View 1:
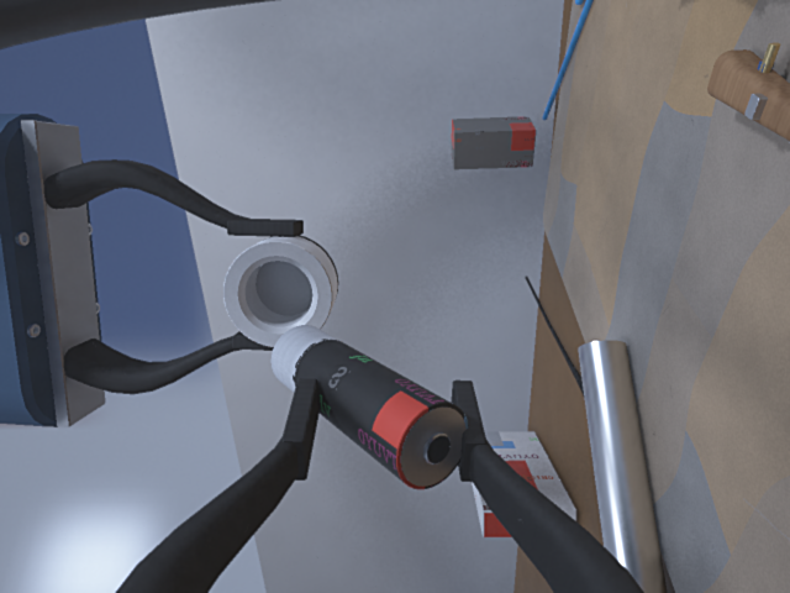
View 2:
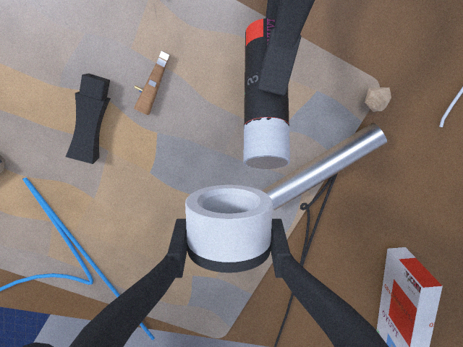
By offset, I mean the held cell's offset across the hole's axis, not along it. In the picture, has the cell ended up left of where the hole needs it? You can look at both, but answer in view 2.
No
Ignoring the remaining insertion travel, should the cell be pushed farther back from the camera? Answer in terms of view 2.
No.
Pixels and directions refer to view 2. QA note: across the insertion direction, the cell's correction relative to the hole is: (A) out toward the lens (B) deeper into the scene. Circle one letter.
A
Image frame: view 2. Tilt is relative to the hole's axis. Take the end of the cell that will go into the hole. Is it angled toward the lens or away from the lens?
Toward the lens
